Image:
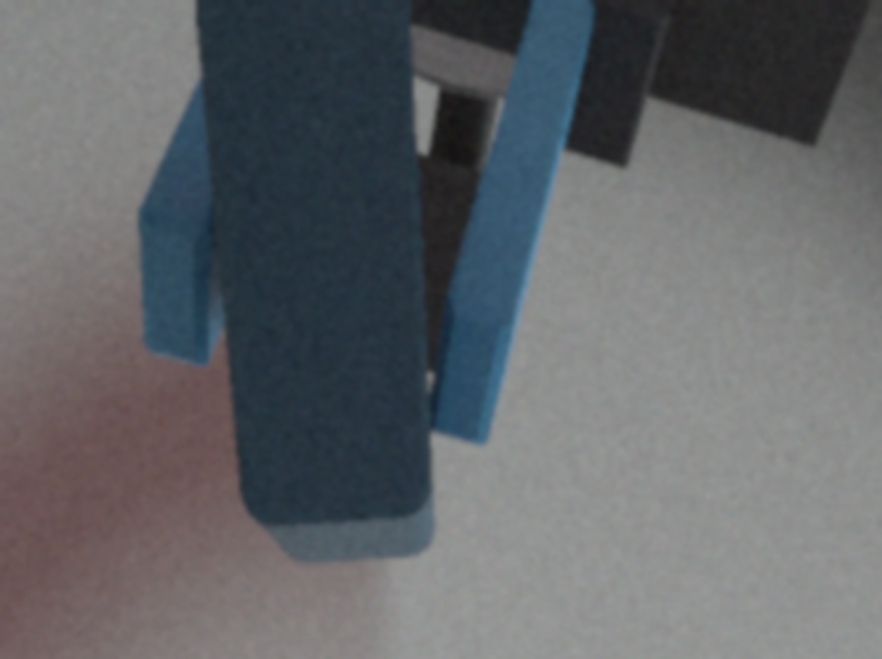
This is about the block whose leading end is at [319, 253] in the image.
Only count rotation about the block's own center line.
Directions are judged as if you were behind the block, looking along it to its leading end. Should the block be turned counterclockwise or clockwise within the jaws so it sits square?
Counterclockwise
